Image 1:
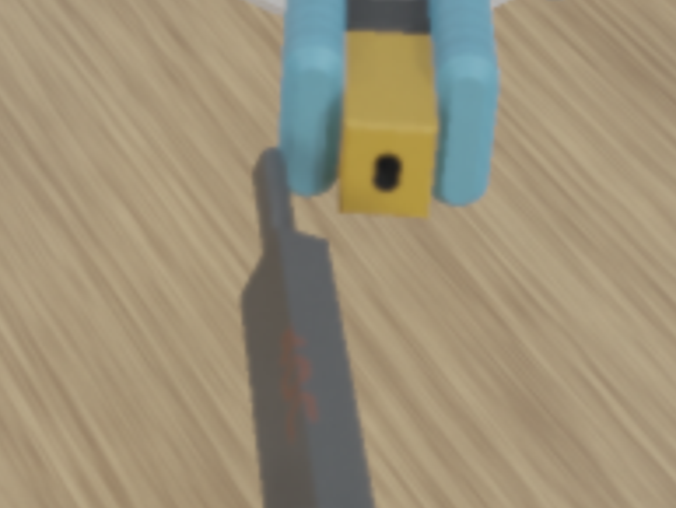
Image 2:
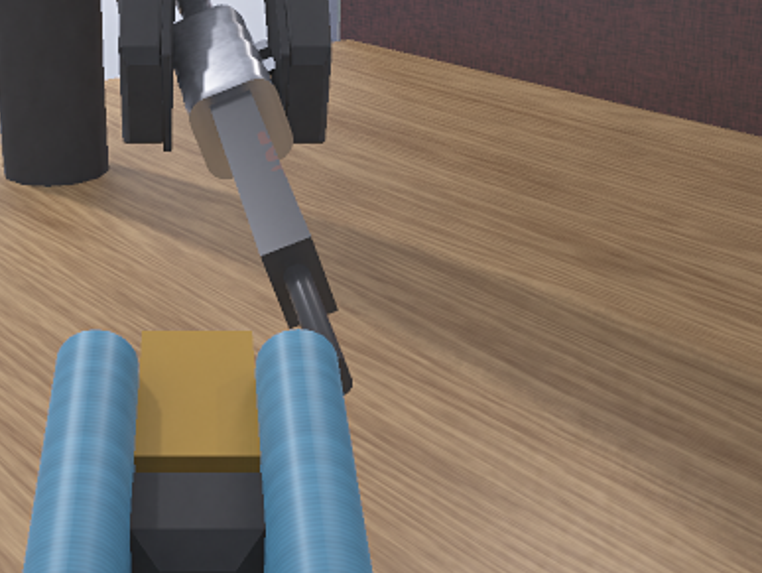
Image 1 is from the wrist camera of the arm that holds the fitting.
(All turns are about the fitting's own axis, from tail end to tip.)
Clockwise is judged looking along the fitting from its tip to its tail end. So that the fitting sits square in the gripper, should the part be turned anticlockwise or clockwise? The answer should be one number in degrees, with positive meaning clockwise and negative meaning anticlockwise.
20
